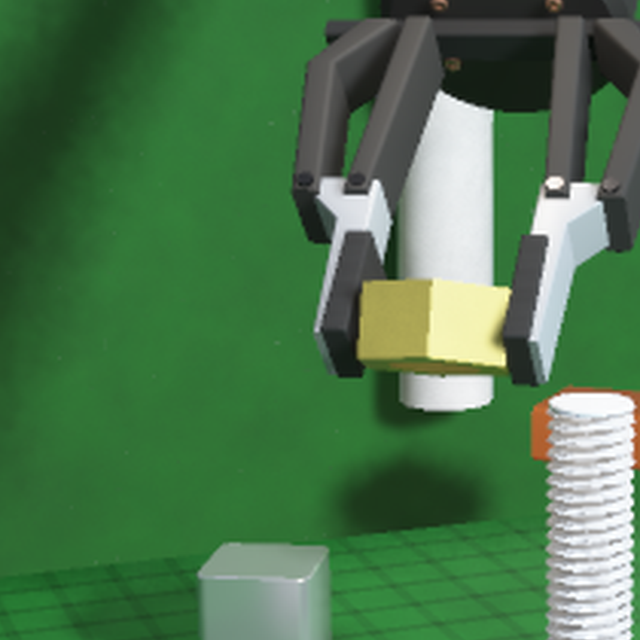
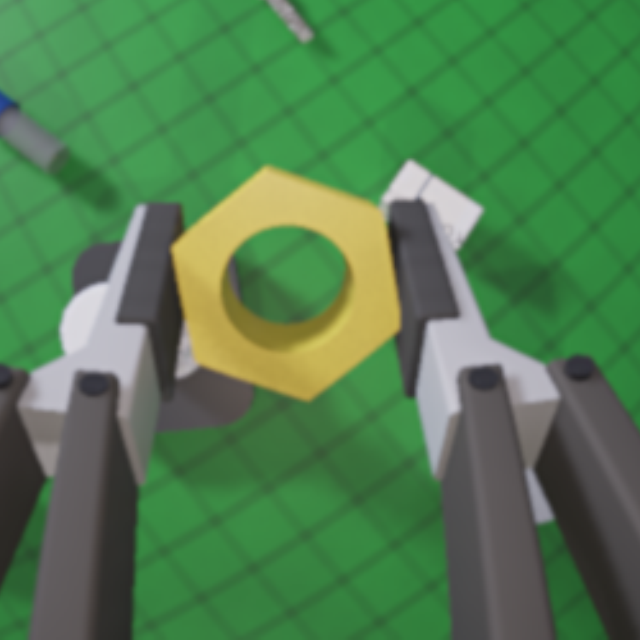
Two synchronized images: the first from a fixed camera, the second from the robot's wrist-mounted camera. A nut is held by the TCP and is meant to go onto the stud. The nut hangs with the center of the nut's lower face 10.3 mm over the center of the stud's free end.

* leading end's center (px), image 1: [434, 368]
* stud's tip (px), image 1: [591, 401]
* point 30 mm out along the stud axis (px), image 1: [591, 290]
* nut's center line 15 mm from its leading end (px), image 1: [438, 311]
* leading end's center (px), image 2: [286, 269]
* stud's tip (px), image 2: [110, 333]
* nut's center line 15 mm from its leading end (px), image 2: [287, 283]
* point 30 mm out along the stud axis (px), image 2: [71, 325]
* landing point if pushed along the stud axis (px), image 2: [286, 275]
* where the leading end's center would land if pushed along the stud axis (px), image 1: [435, 406]
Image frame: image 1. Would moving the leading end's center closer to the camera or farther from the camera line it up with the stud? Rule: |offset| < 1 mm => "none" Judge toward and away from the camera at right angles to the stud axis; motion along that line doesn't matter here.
farther
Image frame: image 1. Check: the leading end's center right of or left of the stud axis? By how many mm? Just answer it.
42 mm left
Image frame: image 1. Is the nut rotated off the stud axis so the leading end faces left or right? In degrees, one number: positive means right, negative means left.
-4
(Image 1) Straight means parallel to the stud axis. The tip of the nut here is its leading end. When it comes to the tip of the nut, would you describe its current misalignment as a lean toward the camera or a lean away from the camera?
Toward
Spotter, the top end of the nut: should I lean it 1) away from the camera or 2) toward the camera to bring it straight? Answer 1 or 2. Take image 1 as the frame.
2
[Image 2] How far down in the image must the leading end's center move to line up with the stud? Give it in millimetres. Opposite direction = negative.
+15
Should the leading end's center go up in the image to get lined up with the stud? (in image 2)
no
